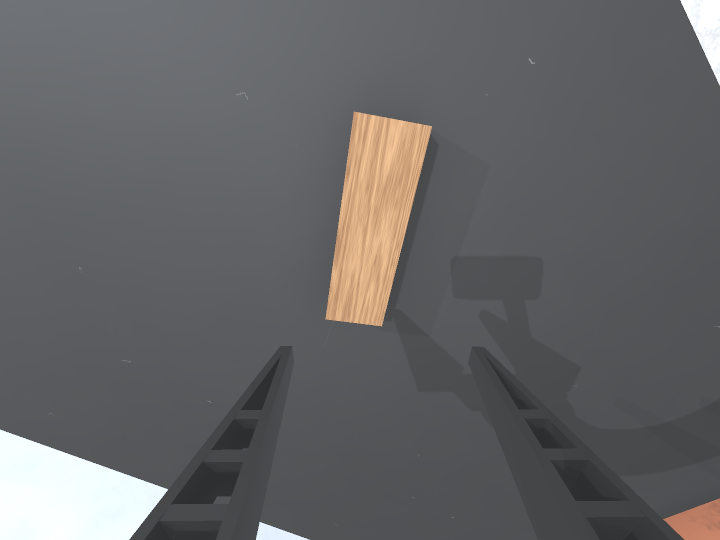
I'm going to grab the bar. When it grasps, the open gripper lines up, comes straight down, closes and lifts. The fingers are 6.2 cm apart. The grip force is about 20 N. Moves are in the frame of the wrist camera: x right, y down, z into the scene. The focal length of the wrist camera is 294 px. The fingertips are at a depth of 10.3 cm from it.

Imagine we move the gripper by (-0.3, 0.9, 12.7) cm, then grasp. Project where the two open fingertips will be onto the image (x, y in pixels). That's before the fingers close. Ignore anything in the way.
(326, 318) and (405, 318)

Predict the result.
It slips out as the fingers close.

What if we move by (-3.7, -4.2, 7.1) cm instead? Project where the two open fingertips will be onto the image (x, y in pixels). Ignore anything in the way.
(258, 249) and (363, 250)

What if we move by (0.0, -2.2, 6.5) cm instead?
(319, 283) and (427, 284)

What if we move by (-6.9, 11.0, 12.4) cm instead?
(240, 450) and (320, 450)

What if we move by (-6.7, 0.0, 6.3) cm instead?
(198, 322) and (309, 322)

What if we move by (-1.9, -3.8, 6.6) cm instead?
(285, 254) and (393, 255)

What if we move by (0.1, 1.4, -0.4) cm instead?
(293, 398) and (476, 398)

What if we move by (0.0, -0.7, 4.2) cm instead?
(312, 316) and (437, 316)
